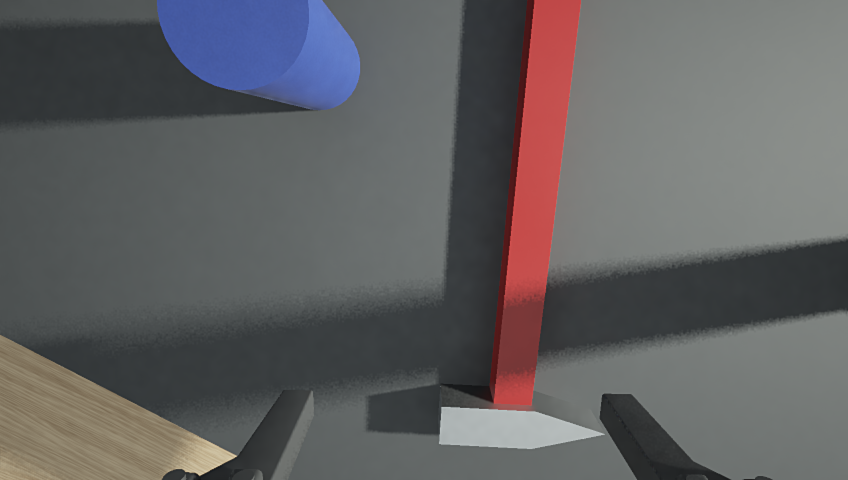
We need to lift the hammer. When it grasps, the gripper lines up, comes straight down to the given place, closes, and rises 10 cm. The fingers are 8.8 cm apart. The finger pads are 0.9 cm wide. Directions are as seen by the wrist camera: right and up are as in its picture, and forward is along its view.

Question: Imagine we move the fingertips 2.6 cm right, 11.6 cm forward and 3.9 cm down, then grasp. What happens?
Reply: It's held firmly, and lifts cleanly.

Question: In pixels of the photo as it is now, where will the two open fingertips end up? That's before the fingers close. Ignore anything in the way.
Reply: (410, 396) and (564, 398)

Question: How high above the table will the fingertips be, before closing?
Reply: 1.5 cm
